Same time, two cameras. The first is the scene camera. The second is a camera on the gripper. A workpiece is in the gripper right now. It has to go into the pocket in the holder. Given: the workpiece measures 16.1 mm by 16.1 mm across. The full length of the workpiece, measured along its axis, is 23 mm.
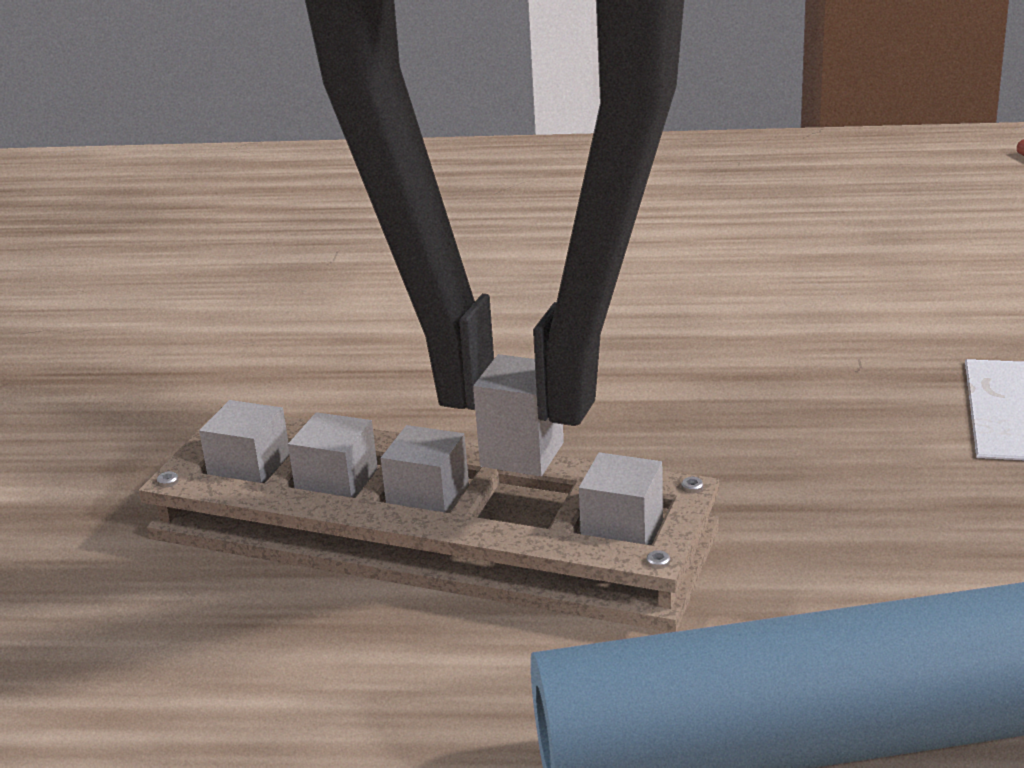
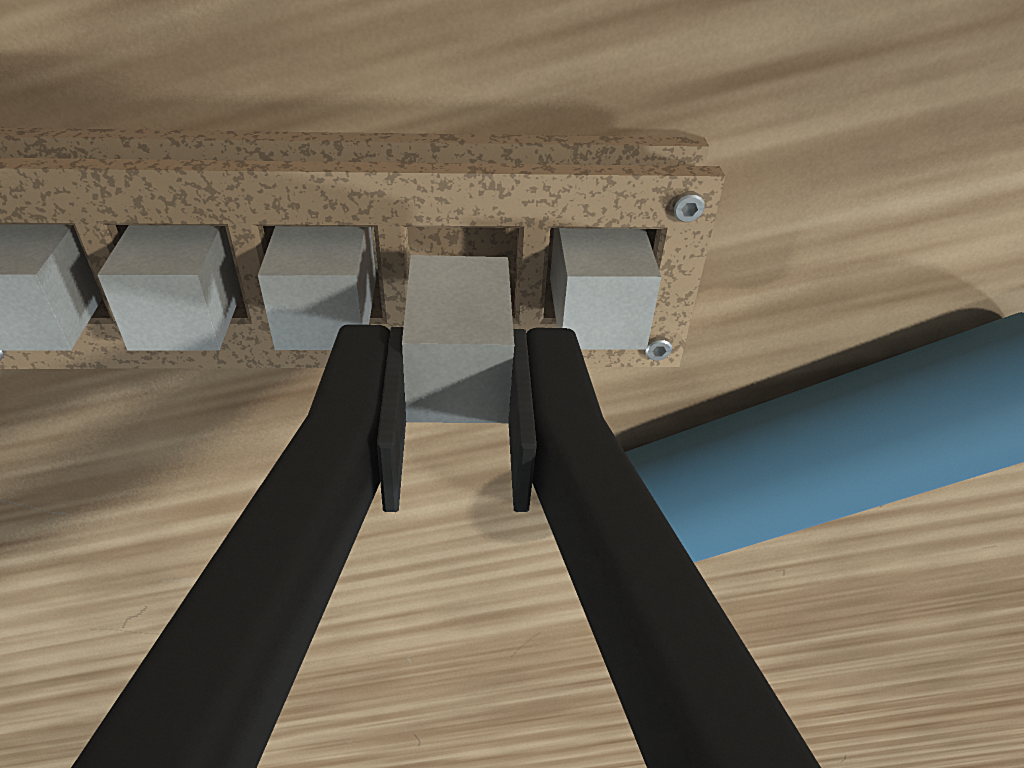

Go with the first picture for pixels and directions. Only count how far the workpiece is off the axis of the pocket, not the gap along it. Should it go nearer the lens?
Yes
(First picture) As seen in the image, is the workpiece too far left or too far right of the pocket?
Too far right
